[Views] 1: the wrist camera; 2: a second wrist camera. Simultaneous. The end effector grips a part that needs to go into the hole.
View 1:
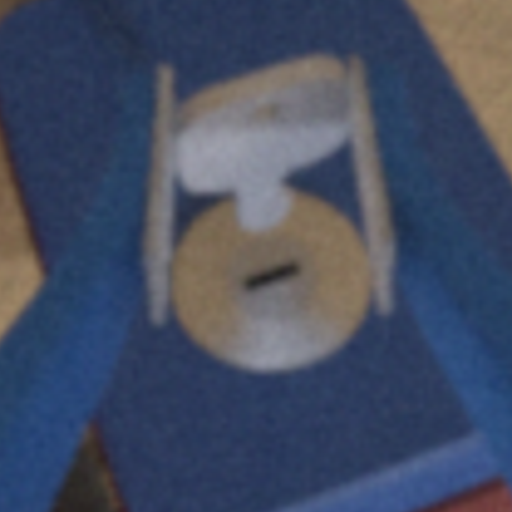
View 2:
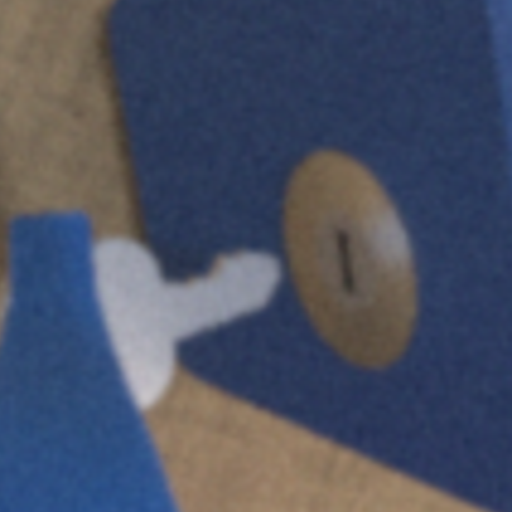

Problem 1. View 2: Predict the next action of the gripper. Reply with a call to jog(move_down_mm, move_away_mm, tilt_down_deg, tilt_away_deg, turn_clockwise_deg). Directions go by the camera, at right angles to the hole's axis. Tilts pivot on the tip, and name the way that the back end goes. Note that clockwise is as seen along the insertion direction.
jog(2.2, -3.8, -3, 5, -2)
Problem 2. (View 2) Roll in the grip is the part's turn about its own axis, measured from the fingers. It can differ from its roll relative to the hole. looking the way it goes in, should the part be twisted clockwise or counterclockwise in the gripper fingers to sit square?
clockwise
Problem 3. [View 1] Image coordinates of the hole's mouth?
(271, 276)
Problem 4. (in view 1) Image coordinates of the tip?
(266, 222)
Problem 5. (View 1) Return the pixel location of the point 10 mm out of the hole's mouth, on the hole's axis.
(269, 245)
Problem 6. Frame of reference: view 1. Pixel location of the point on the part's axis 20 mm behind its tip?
(264, 162)
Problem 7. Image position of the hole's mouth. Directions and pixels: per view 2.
(345, 261)
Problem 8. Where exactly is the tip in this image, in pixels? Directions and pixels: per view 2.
(273, 266)
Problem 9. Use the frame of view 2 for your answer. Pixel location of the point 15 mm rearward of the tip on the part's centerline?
(183, 301)
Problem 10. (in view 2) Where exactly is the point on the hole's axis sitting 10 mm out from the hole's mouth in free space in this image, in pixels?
(285, 280)
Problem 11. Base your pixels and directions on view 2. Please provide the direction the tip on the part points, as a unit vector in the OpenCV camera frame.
[0.87, -0.30, 0.38]
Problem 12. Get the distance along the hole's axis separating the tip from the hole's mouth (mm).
9.0
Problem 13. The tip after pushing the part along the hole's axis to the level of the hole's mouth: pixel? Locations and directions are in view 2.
(327, 250)
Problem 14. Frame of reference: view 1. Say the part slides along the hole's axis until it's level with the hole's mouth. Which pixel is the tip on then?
(267, 250)
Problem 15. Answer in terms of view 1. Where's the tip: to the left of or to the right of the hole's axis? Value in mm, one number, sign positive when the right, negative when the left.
-0.3
